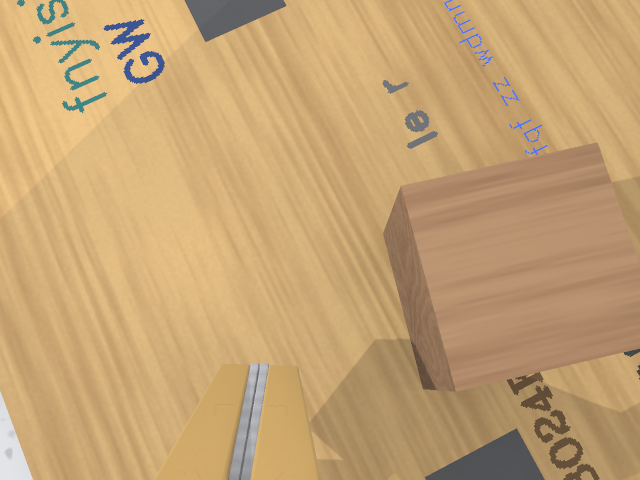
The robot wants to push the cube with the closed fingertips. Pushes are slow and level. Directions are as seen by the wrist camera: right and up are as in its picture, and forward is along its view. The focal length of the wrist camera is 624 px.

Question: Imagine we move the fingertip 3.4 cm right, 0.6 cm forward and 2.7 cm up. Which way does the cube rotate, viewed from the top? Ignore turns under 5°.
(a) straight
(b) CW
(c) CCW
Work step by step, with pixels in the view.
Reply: The push goes from (261, 404) to (475, 228).
In the view, it goes mostly right.
The center of mass is at (501, 278).
The push's line passes above the center of mass.
Pushing right, above the center of mass, turns it clockwise.
Answer: b

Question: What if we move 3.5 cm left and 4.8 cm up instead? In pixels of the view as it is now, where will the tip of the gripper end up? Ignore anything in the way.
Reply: (38, 92)
